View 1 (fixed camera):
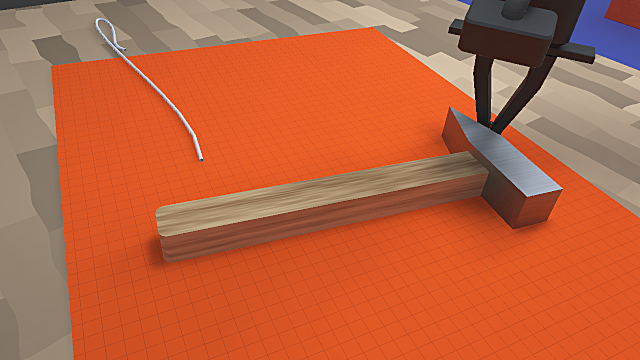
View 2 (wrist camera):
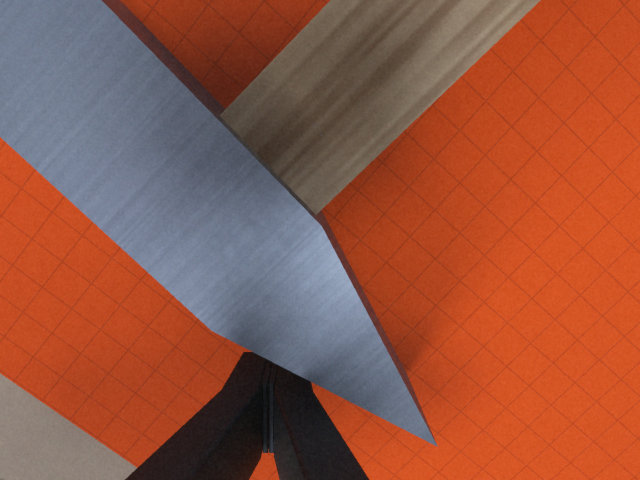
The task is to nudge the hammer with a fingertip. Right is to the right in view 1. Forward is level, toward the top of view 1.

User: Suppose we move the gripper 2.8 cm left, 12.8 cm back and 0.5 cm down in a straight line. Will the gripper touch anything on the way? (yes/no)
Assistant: yes
